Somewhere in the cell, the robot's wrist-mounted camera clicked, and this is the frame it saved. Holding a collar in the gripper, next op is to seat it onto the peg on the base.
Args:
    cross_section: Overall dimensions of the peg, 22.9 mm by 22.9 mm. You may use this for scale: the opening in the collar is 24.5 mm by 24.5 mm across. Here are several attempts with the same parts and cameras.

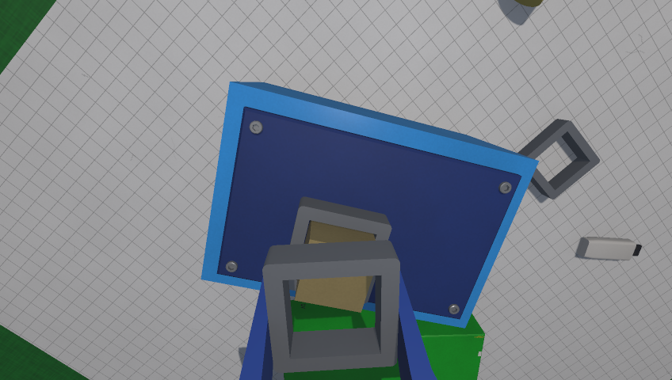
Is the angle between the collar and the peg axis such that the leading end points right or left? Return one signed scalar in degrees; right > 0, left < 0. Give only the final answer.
0

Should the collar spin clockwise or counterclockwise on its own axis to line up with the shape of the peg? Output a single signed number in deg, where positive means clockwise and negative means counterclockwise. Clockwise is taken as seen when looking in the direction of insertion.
16

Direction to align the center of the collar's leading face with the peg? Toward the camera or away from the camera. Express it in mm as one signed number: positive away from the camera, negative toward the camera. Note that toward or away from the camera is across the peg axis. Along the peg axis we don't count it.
2

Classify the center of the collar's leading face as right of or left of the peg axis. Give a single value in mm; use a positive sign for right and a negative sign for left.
-1

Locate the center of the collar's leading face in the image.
(332, 294)

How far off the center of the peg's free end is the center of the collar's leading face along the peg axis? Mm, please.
12 mm

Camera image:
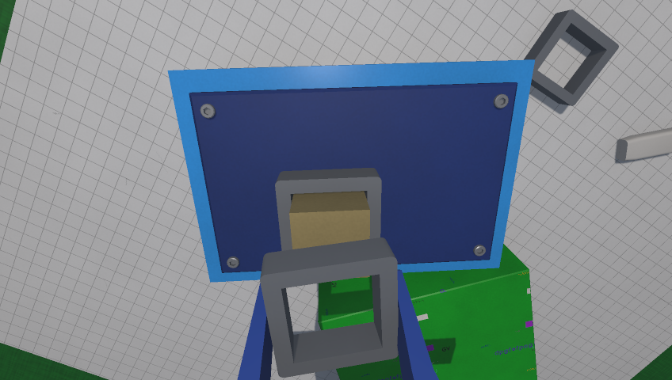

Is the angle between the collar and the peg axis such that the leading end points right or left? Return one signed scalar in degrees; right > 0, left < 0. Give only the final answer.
-5

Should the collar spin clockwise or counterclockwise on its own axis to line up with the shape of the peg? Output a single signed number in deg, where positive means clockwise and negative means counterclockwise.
3

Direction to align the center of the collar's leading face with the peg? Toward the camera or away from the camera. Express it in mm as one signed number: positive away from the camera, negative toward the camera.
-12

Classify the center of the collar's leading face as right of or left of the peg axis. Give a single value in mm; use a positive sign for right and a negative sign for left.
-1

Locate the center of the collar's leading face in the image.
(330, 295)

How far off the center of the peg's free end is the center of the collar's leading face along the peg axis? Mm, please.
7 mm

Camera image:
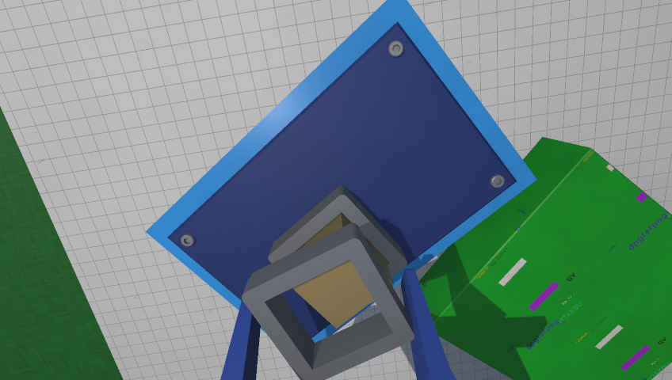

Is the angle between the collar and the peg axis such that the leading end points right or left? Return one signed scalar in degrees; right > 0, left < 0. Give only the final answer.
1

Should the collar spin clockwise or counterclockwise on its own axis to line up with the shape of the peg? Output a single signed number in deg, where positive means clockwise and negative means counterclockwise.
-13

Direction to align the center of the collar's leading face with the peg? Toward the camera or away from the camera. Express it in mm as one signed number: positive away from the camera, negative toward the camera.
-2

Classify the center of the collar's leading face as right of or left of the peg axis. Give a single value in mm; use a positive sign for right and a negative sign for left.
-3

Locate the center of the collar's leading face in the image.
(330, 294)

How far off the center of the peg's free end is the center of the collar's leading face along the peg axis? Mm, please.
3 mm

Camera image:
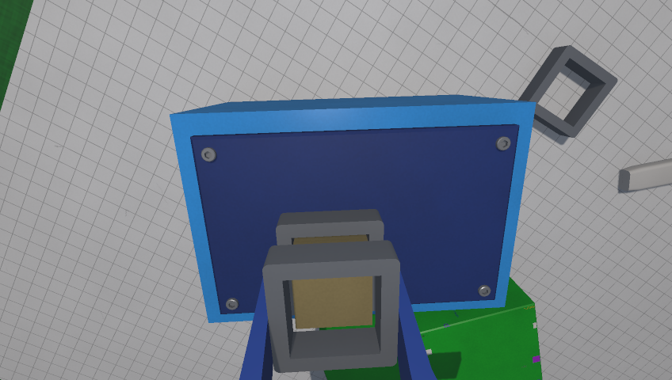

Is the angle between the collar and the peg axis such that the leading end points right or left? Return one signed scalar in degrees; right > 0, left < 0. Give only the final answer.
0

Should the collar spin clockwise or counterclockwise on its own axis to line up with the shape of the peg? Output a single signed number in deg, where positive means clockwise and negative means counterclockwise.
0

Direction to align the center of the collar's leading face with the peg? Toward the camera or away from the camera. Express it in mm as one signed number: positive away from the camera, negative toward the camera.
0

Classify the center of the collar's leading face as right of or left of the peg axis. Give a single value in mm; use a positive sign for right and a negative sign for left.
0

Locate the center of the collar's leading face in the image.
(332, 294)

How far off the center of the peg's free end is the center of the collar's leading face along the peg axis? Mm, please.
0 mm

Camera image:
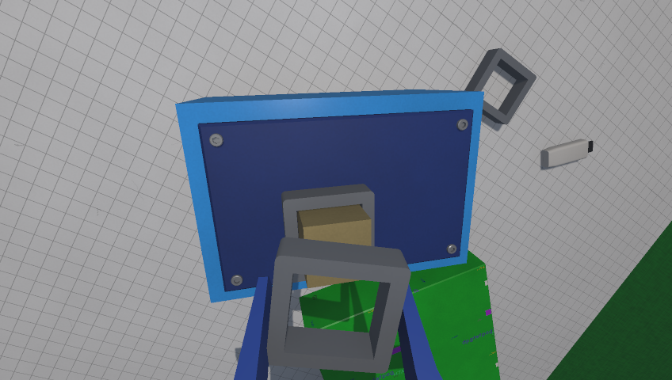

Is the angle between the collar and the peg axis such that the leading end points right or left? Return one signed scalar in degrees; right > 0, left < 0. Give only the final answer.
10

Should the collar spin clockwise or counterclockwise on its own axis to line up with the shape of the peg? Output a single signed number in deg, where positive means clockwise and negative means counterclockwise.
-10

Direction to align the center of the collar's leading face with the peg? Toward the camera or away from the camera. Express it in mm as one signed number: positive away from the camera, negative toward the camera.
-1

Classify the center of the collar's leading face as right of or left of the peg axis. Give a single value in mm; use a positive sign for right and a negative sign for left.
-6

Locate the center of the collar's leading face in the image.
(334, 294)

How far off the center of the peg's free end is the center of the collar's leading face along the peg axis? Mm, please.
18 mm

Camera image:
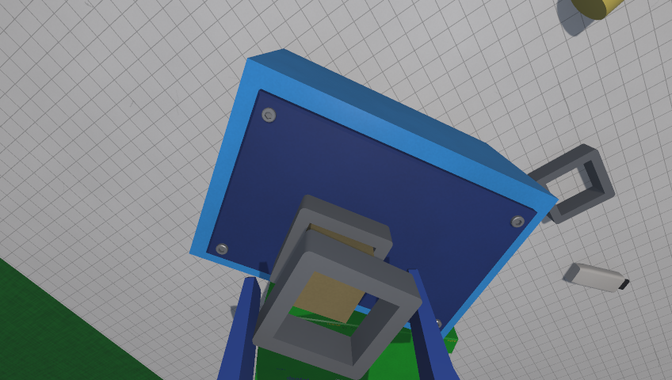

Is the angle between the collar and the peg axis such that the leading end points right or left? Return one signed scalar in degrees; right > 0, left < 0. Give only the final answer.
-3

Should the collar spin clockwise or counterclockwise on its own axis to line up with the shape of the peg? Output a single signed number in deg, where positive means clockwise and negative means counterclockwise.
-5

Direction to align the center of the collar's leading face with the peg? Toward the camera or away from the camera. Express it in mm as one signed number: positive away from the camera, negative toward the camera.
4

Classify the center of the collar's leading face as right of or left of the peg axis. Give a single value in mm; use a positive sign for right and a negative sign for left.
2

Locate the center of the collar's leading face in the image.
(334, 295)

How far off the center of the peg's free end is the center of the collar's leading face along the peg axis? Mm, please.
7 mm

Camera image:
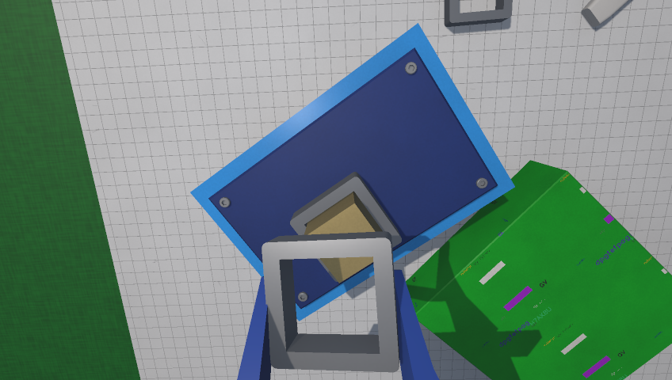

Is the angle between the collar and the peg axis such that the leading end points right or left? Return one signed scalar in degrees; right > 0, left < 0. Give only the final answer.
10

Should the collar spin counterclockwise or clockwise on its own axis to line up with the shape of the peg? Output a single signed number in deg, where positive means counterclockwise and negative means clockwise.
30

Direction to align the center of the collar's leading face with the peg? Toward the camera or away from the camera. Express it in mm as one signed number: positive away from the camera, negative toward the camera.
-2

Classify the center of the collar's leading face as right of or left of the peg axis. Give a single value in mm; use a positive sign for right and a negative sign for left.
-4

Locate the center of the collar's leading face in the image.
(335, 292)

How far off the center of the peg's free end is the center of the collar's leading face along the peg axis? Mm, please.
29 mm

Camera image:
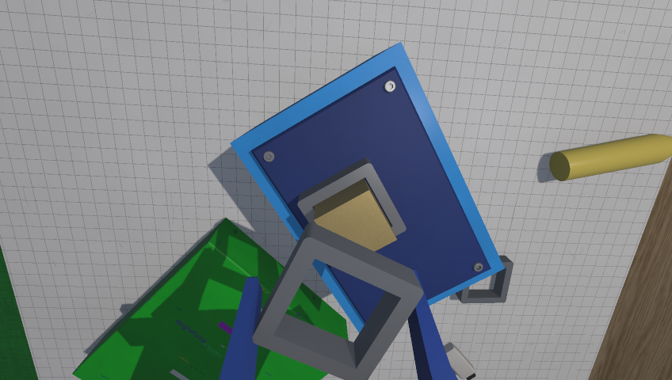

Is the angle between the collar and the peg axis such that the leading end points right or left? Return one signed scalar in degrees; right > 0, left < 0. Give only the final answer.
1

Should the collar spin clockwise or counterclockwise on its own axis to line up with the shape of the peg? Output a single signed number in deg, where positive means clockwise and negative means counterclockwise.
33

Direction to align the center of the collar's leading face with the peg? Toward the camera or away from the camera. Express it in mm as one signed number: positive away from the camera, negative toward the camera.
-5

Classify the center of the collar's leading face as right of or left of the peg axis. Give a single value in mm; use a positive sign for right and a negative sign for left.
-10

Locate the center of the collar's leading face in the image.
(336, 294)

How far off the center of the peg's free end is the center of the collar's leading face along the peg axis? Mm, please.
30 mm
